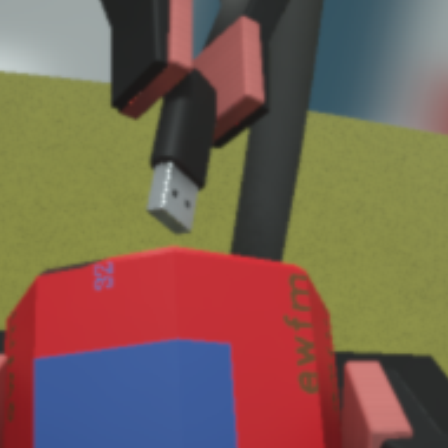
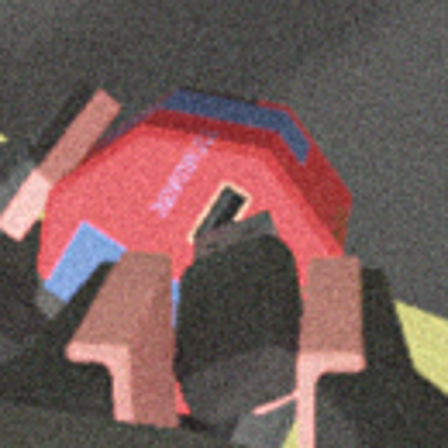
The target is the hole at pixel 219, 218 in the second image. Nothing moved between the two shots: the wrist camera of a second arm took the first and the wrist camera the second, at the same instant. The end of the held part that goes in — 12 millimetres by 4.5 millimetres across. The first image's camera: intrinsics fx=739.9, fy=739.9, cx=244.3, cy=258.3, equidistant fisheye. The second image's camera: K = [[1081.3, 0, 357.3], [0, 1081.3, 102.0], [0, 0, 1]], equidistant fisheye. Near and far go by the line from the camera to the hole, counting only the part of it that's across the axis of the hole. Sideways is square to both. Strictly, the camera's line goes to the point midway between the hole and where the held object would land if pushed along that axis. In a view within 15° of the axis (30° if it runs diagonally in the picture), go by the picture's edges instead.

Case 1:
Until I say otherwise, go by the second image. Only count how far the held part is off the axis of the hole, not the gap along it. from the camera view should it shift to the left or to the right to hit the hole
to the left
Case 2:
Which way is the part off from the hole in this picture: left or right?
right
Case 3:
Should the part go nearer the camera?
No
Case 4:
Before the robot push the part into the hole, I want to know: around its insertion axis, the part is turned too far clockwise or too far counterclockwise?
Too far clockwise
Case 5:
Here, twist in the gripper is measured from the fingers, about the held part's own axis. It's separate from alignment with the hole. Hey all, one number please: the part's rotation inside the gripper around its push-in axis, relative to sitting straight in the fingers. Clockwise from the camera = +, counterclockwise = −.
-23°
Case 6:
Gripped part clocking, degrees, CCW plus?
+23°
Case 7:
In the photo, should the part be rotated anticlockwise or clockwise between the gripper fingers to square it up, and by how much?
It should be rotated 23° clockwise between the fingers.
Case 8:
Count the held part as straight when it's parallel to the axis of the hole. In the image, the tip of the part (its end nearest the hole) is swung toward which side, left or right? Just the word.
left
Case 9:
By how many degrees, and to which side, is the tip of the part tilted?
11° to the left
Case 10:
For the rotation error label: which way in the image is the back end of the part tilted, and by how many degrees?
Right, 11°
